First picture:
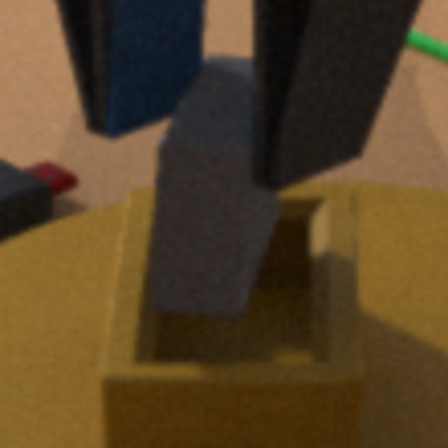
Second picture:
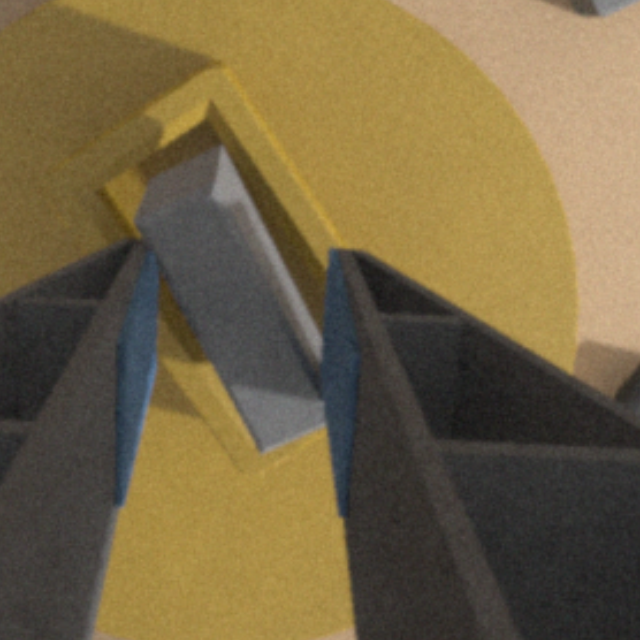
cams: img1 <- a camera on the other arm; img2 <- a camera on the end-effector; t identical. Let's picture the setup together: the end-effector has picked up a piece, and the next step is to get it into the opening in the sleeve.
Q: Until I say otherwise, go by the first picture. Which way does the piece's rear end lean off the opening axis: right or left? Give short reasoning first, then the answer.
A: Leading end at [216, 266]
20 mm back along its center line: [225, 101]
If it were straight, that would be at [213, 105]
The difference has a component of 12.3 px right
At about 8.93 px/mm, that's 12.3 / 8.93 = 1.4 mm
Its rear end leans asin(1.4 / 20) = 4° that way, so its leading end points left
Answer: right

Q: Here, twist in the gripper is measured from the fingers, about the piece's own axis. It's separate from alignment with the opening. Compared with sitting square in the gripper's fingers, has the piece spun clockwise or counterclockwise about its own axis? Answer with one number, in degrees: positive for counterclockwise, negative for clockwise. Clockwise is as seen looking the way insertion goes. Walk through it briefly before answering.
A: Across its leading end, its midline runs from [181, 262] to [251, 270]
Square in the fingers, that would run from [189, 256] to [244, 276]
So it's rolled about 29° counterclockwise
Answer: +29

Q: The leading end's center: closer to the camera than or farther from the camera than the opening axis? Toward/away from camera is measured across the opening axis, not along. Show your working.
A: The first picture: leading end at [216, 266], opening at [235, 275]
The second picture: leading end at [242, 265], opening at [233, 279]
Let g be the gap along the axis, d the offset away from the first picture's camera, and s the offset to the right in the first picture
s ≈ -2.2 mm
In the first picture it looks 1.1 mm out along the axis: 0.89 g + 0.45 d = 1.1
In the second picture it looks -1.7 mm out along the axis: 0.24 g + 0.77 d + 0.59 s = -1.7
Solving: g = 1.8 mm, d = -1.1 mm
Answer: closer

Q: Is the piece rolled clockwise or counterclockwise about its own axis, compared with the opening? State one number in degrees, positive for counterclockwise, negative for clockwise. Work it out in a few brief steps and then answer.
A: Across its leading end, its midline runs from [181, 262] to [251, 270]
Matched to the opening, that would run from [181, 264] to [251, 268]
So it's rolled about 7° clockwise
Answer: -7

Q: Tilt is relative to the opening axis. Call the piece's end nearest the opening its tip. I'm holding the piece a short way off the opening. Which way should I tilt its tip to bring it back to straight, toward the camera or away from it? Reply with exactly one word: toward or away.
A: away

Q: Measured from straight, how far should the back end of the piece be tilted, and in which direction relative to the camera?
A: 4°, toward the camera

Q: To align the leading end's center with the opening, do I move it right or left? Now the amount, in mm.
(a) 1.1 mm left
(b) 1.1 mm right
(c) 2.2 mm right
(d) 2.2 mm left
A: c

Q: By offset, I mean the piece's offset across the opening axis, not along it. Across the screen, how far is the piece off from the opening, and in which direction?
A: 2.2 mm to the left
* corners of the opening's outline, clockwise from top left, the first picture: [168, 204], [311, 203], [311, 354], [151, 354]
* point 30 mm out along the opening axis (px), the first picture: [231, 31]
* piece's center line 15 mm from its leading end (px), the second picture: [239, 307]
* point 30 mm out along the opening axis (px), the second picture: [231, 350]
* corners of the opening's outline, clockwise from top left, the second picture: [92, 194], [206, 118], [369, 361], [258, 430]
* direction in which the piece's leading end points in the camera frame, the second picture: [0.00, -0.27, 0.96]
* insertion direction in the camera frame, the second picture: [-0.01, -0.18, 0.98]
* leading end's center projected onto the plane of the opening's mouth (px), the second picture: [242, 262]
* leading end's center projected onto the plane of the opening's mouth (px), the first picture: [216, 279]

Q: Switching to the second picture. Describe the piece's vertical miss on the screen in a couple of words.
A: Too far up
